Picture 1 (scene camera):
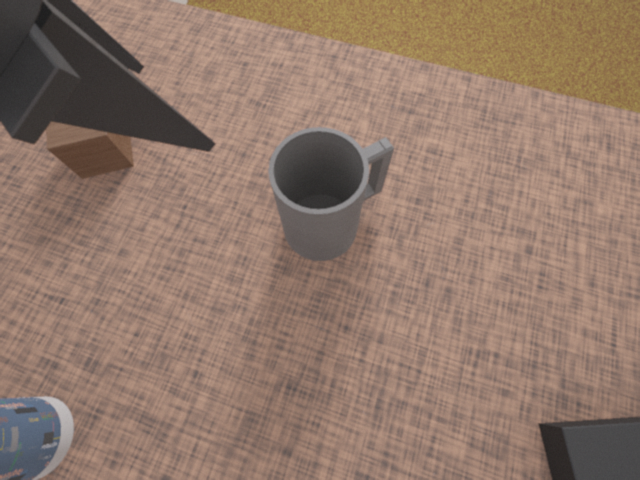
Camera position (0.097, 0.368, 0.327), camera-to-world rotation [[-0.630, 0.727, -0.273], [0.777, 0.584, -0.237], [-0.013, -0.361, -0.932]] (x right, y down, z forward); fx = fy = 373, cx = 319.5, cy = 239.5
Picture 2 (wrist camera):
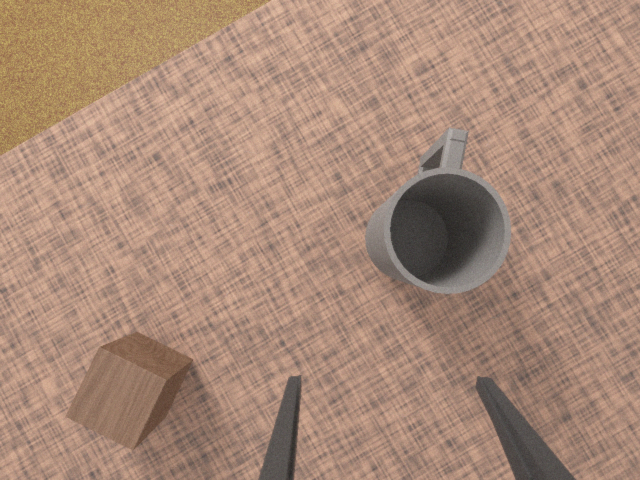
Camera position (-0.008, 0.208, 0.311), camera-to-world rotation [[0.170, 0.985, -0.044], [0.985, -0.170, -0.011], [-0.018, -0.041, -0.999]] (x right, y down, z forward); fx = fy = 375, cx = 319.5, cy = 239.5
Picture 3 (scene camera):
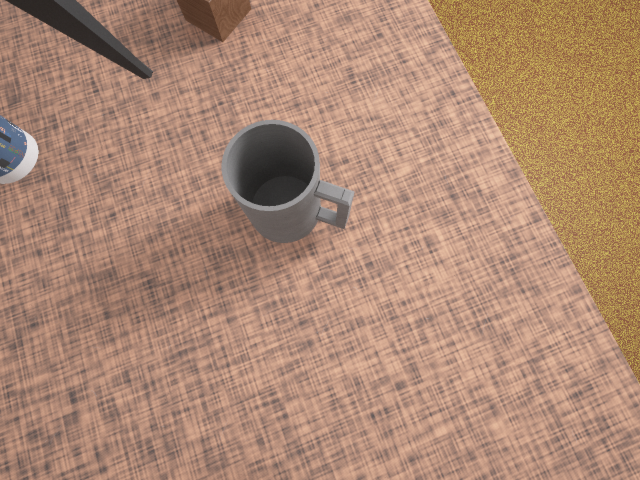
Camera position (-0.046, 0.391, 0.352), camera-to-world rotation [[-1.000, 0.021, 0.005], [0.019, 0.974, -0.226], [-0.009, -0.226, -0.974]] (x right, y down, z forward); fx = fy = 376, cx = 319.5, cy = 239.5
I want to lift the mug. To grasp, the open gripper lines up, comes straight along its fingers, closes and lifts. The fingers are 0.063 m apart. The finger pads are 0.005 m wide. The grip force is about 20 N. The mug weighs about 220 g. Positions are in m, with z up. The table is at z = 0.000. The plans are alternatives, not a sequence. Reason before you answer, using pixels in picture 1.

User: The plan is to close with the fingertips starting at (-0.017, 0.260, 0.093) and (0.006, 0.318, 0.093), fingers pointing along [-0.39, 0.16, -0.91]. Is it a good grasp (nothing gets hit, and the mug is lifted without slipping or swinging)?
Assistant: Open fingertips: (307, 156) and (351, 224)
Their height above the table: 0.093 m
Way in: clear.
The fingers overlap it by 0.010 m from their tips.
Width at the pads: 0.004 m
Once gripped, the pads press on it head-on.
Weight: about 220 g
Center of mass: (326, 201)
The pads can hold that.
Answer: Yes

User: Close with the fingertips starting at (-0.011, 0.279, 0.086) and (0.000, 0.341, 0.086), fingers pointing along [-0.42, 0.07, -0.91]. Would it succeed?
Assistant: Open fingertips: (321, 181) and (381, 241)
Their height above the table: 0.086 m
Way in: clear.
The fingers overlap it by 0.018 m from their tips.
Width at the pads: 0.005 m
Once gripped, the pads press on it about 10° from head-on.
Weight: about 220 g
Center of mass: (326, 201)
The pads can hold that.
Answer: Yes.
